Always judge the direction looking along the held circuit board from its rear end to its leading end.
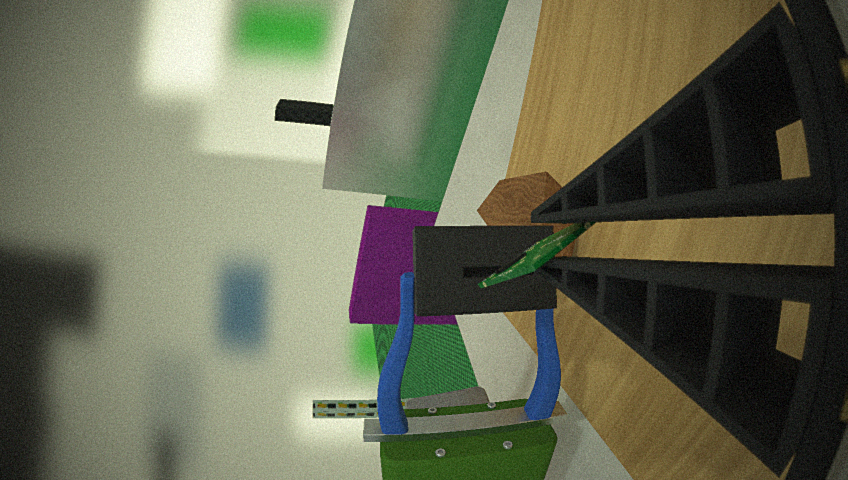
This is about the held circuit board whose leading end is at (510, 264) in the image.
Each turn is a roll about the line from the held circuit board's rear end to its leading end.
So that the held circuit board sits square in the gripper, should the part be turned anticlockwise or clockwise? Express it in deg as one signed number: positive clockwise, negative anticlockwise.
+31
